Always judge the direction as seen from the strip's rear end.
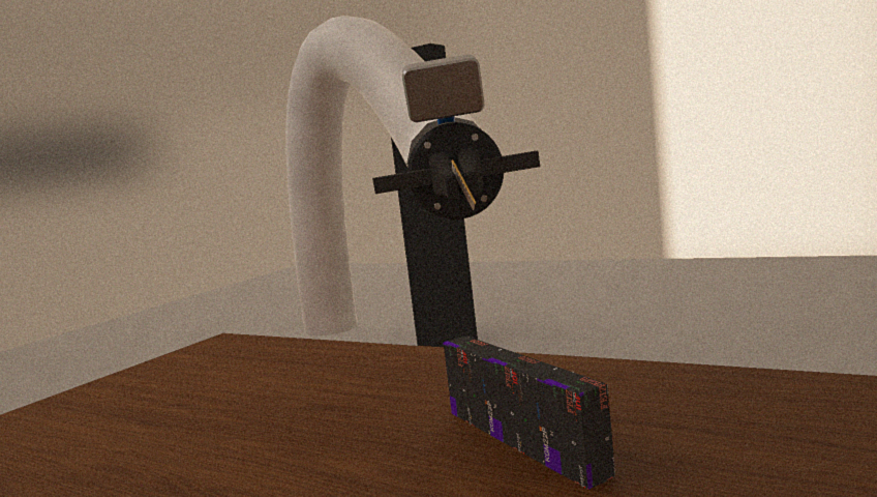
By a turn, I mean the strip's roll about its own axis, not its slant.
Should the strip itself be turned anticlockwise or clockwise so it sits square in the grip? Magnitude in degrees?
18.8 deg anticlockwise
